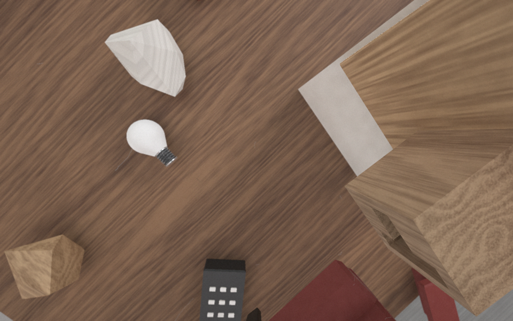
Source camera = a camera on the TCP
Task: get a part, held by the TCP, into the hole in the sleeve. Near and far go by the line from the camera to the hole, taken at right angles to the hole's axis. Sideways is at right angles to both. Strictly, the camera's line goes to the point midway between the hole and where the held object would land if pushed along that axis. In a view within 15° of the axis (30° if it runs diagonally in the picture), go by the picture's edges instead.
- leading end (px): [363, 284]
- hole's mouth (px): [397, 238]
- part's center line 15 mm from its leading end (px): [330, 314]
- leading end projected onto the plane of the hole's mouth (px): [407, 250]
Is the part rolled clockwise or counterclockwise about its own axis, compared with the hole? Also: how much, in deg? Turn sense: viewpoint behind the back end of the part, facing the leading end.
clockwise, 11°
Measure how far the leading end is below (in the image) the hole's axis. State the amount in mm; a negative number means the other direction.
5
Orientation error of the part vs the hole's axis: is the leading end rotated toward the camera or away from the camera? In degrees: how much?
toward, 4°
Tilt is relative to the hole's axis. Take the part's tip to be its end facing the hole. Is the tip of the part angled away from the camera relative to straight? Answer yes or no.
no
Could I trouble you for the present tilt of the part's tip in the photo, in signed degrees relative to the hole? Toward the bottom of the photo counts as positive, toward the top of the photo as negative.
-4°
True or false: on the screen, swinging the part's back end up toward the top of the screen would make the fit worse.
False
